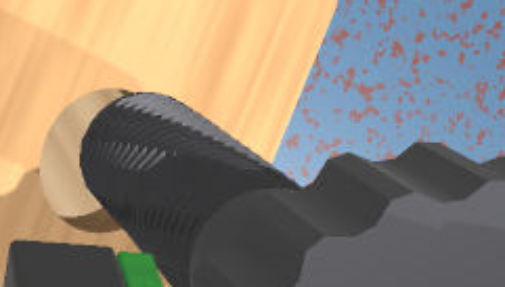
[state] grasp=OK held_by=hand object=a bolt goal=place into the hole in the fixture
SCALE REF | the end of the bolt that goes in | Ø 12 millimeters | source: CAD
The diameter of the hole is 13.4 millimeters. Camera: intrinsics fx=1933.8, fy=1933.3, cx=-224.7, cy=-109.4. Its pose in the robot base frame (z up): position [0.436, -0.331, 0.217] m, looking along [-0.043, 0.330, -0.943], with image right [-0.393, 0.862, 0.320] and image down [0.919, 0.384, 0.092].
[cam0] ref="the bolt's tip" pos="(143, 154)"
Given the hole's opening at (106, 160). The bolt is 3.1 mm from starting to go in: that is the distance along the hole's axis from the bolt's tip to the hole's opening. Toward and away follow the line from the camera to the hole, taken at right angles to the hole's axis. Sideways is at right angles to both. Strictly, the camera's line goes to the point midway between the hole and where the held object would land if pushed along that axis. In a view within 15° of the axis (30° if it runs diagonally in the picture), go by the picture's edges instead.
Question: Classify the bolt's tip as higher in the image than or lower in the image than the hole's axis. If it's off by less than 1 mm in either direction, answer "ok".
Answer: Higher
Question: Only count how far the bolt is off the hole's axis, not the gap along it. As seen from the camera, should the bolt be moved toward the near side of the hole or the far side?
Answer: near
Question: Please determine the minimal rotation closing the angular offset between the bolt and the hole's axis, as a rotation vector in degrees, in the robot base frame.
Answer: [-16, -5, 0]
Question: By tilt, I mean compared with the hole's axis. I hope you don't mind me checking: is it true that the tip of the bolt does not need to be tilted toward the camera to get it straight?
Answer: No
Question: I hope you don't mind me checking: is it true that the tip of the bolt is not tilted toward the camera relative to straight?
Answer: Yes
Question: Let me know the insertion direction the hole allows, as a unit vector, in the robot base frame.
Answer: [0.00, 0.00, -1.00]
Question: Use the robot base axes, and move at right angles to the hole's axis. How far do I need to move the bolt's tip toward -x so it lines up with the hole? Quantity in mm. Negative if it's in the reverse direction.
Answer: -2
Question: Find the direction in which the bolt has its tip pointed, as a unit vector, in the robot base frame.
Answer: [-0.09, 0.27, -0.96]
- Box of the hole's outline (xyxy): [40, 88, 171, 233]
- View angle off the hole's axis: 31 deg
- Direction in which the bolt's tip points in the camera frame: [-0.04, -0.07, 1.00]
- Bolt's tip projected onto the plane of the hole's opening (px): (126, 147)
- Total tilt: 16 deg
